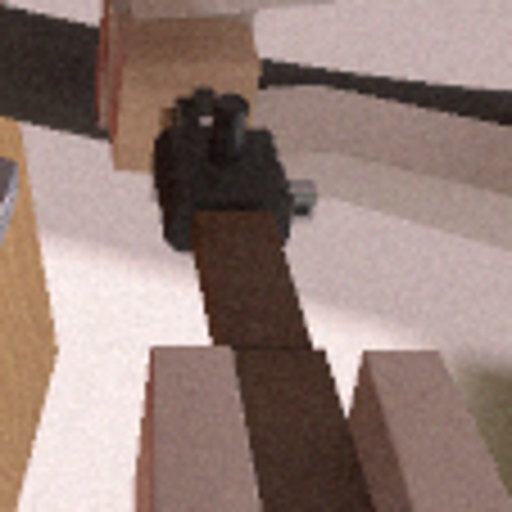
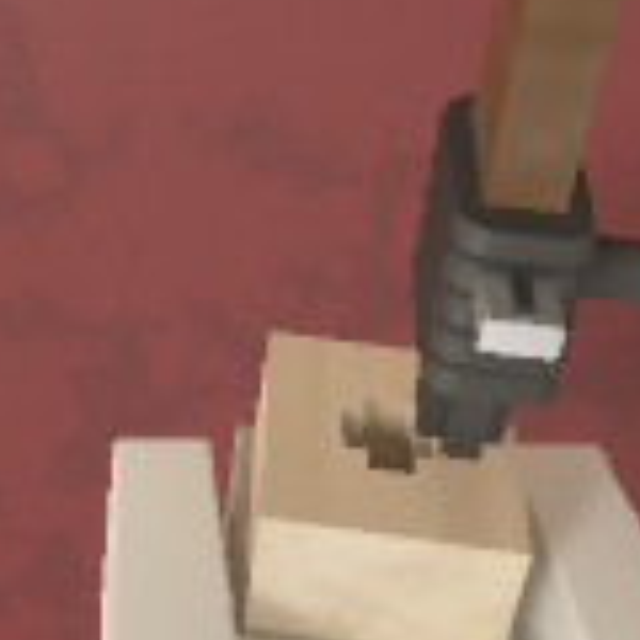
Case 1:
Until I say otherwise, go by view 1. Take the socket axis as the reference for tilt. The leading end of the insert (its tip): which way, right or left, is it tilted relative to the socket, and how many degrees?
Left, 2°
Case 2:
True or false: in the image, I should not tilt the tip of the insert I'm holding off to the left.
True
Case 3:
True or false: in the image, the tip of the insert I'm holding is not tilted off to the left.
False
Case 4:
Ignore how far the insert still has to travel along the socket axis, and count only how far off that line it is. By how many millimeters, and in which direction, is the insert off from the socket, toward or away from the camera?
4 mm toward the camera
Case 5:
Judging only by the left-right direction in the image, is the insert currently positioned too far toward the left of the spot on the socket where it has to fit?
No
